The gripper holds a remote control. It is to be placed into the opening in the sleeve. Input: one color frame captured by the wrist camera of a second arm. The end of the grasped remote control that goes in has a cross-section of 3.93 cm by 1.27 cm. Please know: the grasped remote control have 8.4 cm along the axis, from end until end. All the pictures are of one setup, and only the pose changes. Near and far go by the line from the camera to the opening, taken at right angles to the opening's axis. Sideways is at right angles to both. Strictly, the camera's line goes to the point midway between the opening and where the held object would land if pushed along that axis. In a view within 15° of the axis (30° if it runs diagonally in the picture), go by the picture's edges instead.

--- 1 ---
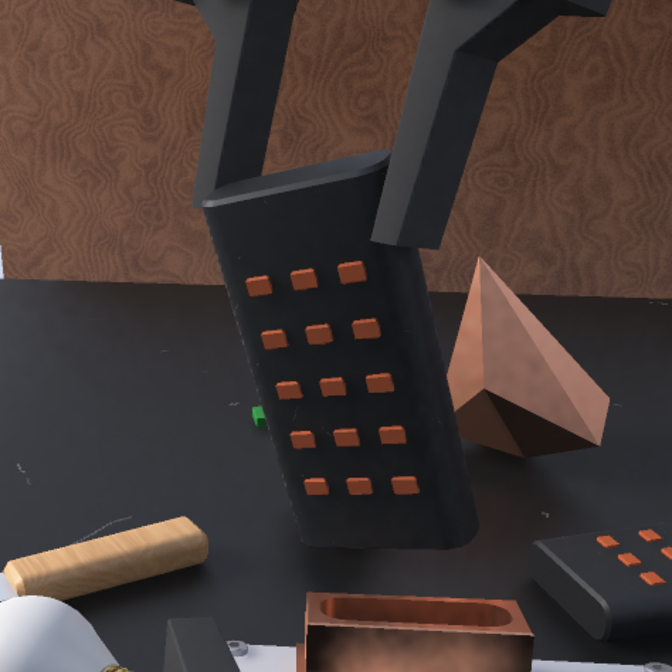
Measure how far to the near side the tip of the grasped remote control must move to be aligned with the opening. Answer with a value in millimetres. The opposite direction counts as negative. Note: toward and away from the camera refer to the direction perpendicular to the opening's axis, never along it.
-2.6
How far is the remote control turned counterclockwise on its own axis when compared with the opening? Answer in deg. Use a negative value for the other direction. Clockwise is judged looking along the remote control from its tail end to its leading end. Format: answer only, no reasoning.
-24
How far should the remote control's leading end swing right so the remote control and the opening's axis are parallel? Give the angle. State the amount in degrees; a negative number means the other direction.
-14

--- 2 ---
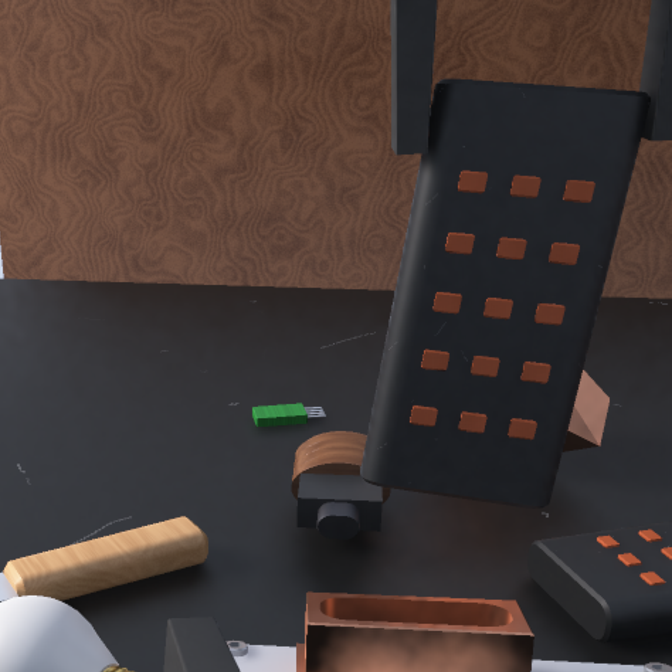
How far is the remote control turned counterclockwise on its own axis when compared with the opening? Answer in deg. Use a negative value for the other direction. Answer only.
0
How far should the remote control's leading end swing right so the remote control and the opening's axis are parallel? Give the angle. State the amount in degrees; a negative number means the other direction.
8

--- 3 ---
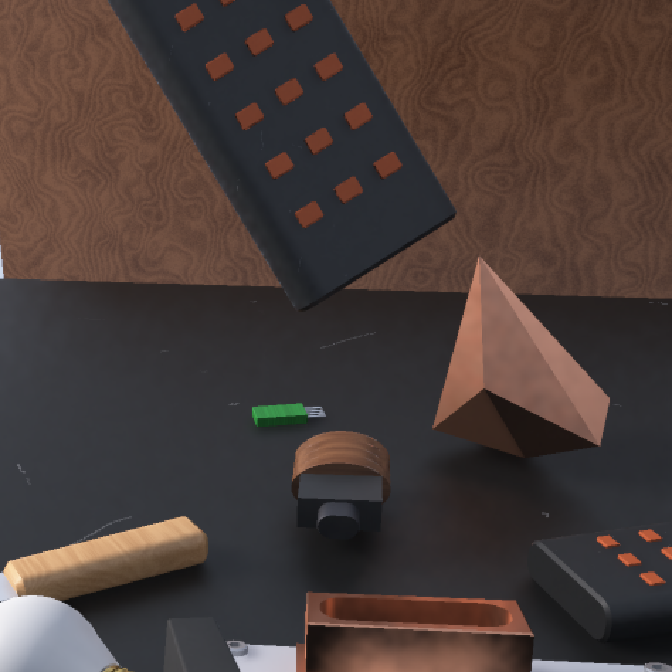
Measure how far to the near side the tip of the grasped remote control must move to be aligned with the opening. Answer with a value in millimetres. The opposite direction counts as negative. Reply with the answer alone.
4.1
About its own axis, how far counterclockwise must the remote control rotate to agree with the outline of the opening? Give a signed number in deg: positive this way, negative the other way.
-22
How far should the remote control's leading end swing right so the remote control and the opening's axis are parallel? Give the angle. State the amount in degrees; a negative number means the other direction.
-32

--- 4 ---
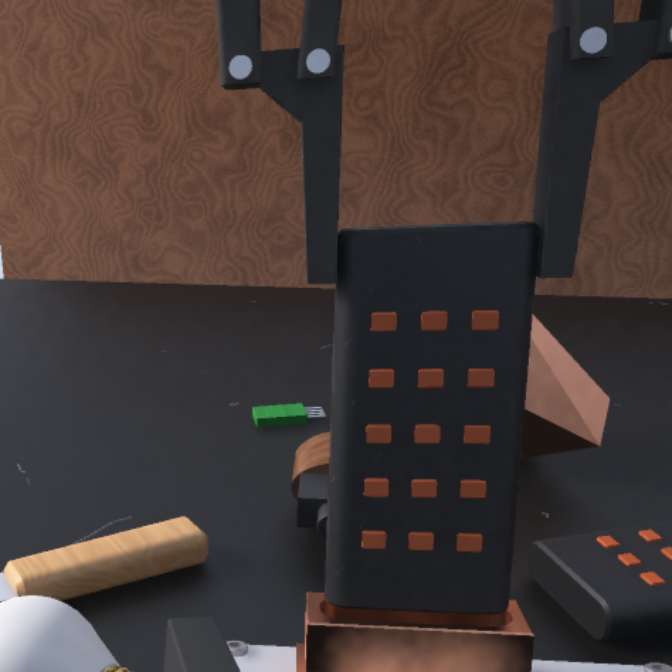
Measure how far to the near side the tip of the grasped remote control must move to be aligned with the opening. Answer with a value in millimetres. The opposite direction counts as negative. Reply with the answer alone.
0.0
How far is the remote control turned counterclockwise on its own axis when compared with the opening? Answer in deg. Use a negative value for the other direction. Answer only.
0
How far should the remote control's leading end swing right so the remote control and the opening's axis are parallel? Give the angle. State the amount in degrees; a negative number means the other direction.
0

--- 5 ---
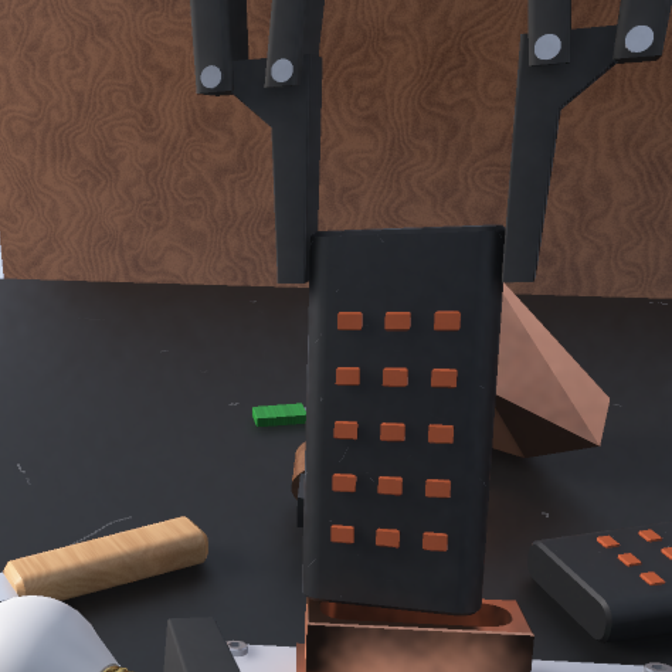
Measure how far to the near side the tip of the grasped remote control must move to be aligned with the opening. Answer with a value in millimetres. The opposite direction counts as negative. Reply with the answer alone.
1.7
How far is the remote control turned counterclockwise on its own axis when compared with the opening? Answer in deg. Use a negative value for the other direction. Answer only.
-12
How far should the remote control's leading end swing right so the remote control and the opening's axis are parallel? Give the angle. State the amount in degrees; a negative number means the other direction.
0

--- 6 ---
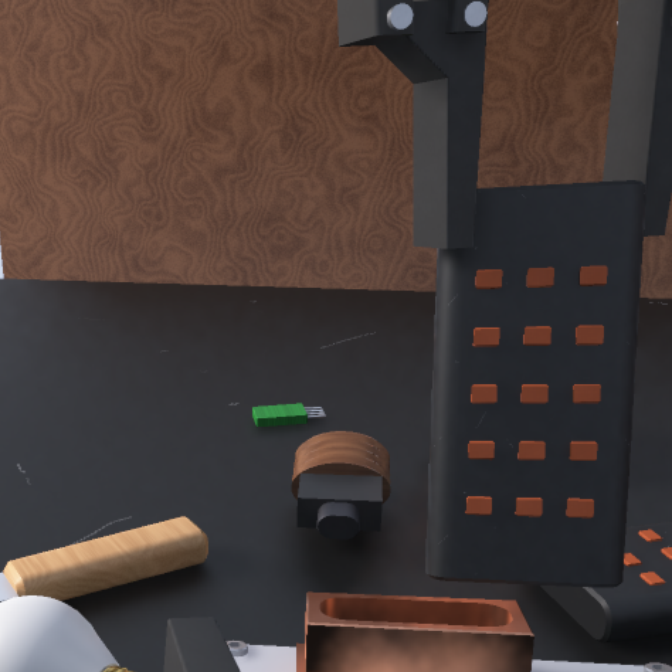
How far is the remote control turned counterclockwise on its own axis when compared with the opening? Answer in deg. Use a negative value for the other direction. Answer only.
-3
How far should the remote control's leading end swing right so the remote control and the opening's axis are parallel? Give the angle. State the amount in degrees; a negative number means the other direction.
-1

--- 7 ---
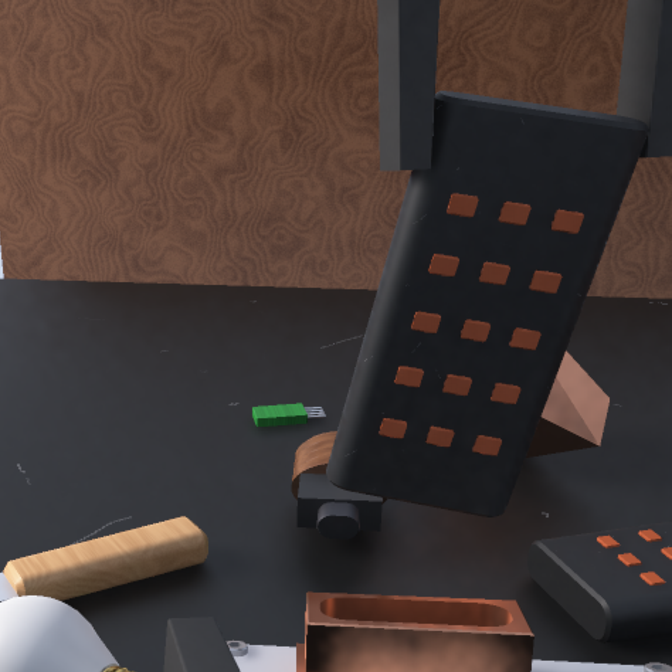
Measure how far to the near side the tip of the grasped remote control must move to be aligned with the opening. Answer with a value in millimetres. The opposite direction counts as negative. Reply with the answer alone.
4.1
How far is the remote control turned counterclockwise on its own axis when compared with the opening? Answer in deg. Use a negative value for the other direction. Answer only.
3
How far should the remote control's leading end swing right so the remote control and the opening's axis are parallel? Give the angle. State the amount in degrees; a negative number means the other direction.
13

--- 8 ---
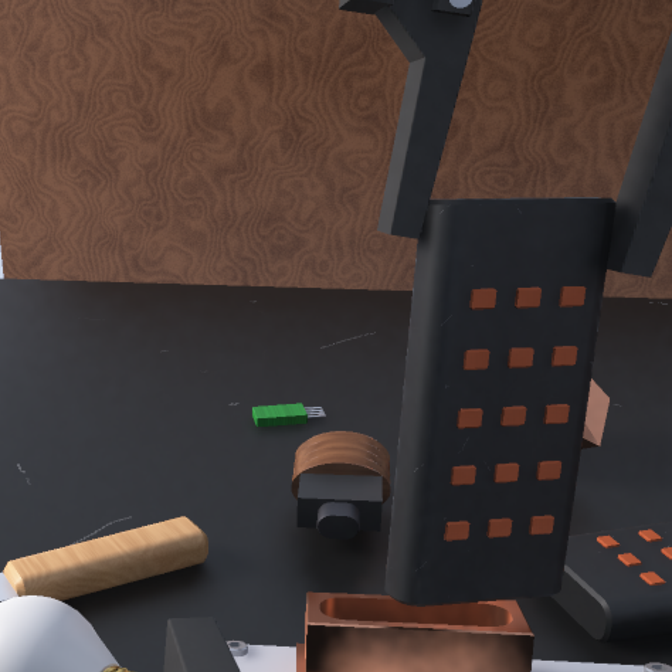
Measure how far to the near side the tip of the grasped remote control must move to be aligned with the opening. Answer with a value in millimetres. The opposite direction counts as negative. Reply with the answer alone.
-3.8
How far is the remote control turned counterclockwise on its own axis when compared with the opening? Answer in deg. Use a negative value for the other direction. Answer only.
25
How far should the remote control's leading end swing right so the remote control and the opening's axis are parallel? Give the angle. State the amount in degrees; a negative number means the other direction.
2
